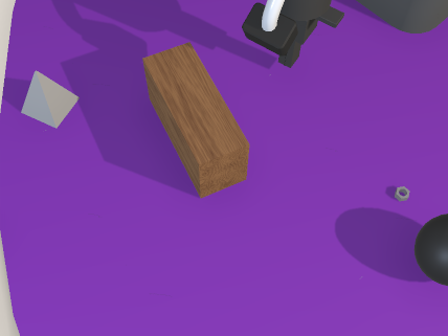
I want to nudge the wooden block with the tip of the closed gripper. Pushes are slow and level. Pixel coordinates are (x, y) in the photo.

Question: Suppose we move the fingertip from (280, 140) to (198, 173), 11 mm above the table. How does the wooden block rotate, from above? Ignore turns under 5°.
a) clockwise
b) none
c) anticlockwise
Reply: a

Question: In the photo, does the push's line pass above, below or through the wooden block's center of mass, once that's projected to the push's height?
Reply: Below it

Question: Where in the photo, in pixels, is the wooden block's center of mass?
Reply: (195, 120)

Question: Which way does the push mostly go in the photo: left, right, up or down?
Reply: left
